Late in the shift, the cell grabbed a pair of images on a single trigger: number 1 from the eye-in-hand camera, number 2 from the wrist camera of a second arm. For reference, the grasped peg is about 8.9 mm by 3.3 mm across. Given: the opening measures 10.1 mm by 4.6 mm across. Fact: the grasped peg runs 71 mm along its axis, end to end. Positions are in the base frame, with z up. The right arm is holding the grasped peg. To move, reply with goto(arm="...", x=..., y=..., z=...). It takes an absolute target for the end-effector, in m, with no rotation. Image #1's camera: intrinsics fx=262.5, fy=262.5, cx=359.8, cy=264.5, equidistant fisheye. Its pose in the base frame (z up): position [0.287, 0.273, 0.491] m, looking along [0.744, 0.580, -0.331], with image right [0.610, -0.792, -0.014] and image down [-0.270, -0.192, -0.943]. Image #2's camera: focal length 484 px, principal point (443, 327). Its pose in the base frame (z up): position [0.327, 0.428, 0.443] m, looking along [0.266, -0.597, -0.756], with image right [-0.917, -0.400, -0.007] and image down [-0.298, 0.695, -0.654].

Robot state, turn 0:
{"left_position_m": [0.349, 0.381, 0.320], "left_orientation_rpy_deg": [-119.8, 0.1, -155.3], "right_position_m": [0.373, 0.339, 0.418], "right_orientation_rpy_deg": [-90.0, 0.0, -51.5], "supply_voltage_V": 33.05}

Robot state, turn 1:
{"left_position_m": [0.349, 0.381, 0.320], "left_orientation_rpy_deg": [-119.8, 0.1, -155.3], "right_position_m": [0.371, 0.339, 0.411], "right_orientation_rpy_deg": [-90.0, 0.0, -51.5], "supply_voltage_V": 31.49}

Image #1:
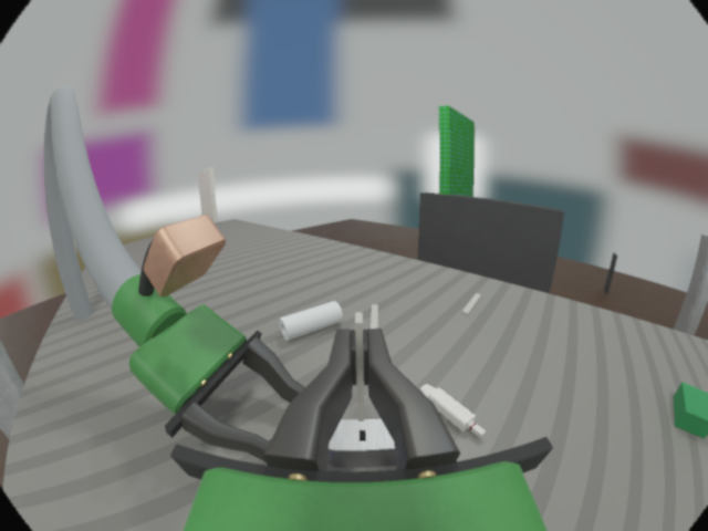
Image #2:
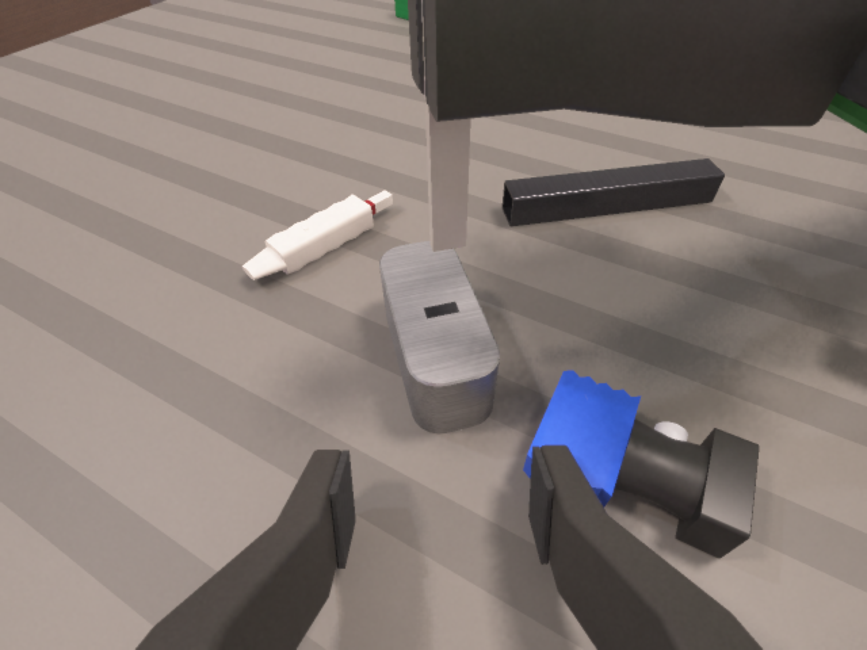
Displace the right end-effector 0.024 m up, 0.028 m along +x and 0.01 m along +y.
goto(arm="right", x=0.399, y=0.349, z=0.435)
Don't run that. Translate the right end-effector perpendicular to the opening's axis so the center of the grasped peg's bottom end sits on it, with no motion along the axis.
goto(arm="right", x=0.373, y=0.339, z=0.411)
